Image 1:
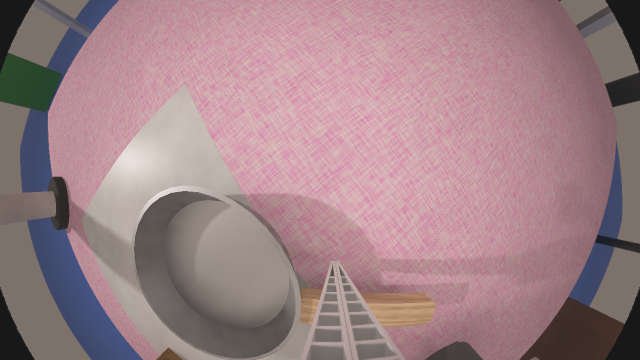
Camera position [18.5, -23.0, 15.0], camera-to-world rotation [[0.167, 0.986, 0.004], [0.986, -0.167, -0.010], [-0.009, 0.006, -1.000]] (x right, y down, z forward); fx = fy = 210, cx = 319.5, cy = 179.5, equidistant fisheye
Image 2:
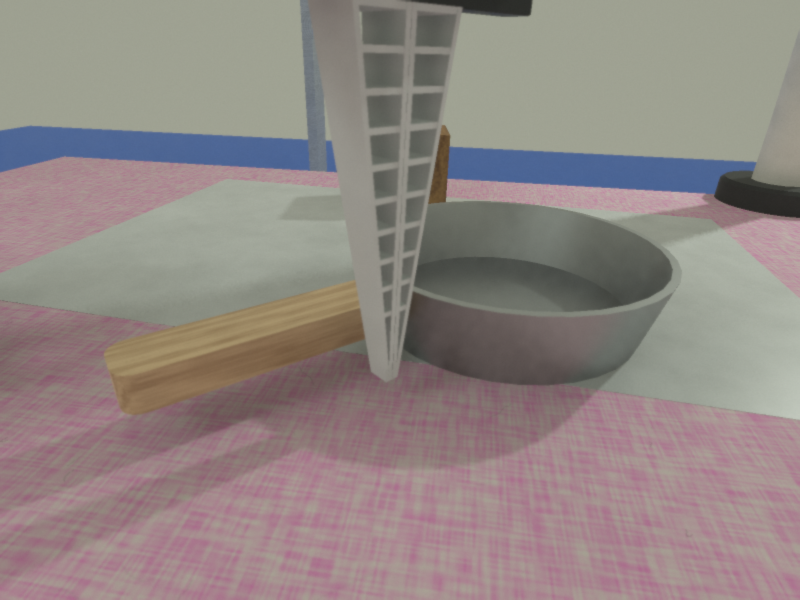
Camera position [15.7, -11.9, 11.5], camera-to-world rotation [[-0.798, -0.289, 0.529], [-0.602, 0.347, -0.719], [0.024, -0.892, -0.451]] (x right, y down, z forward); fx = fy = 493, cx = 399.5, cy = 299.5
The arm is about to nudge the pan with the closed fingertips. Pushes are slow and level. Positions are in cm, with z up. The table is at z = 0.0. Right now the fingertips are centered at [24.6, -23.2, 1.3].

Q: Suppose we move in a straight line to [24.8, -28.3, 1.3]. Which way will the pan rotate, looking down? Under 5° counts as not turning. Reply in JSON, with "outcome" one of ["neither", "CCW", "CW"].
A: {"outcome": "neither"}

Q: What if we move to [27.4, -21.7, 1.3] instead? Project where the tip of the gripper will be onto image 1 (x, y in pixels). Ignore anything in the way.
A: [359, 294]
